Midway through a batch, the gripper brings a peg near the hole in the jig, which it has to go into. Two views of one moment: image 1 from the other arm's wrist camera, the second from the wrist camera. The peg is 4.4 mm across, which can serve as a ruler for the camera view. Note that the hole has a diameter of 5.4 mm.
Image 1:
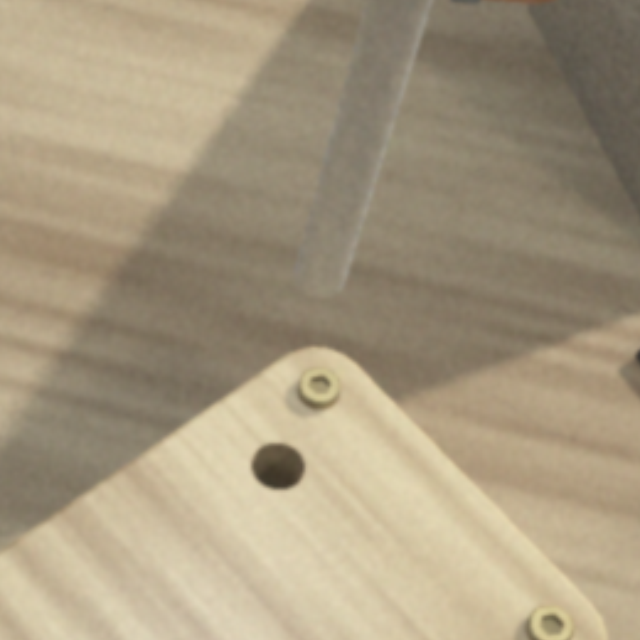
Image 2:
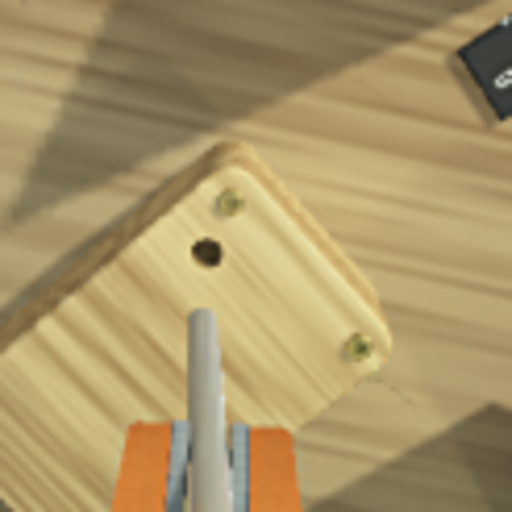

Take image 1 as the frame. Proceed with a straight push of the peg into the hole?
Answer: Not yet. Swing the peg's tail end 2° left, pivoting on its tip. Then push it straight in.
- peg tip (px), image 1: [318, 278]
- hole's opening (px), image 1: [278, 466]
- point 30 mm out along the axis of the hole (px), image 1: [312, 303]
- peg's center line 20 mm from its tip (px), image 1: [360, 134]
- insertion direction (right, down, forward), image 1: [0.01, 0.50, 0.87]
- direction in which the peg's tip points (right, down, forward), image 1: [-0.03, 0.50, 0.87]
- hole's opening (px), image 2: [206, 253]
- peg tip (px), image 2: [201, 321]
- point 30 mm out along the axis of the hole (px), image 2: [202, 310]
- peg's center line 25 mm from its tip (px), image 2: [205, 387]
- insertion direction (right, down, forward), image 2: [0.01, -0.24, 0.97]
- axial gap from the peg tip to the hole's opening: 3.4 cm
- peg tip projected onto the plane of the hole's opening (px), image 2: [206, 255]
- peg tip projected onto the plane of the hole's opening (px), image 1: [277, 468]

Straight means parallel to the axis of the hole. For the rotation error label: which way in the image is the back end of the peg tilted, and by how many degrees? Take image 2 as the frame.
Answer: Right, 2°
